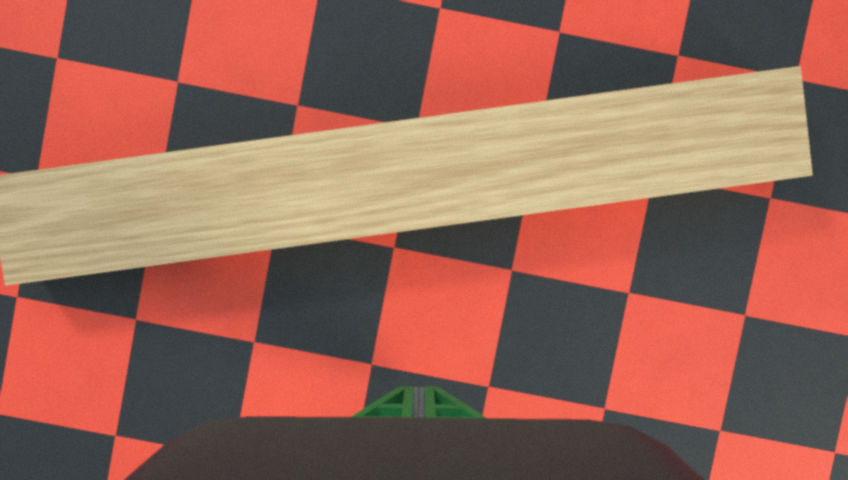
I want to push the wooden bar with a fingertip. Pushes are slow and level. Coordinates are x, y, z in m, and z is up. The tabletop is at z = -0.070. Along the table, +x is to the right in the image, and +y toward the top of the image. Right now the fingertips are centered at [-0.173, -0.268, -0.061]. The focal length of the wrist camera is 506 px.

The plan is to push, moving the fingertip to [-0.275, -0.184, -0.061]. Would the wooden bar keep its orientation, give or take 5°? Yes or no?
No
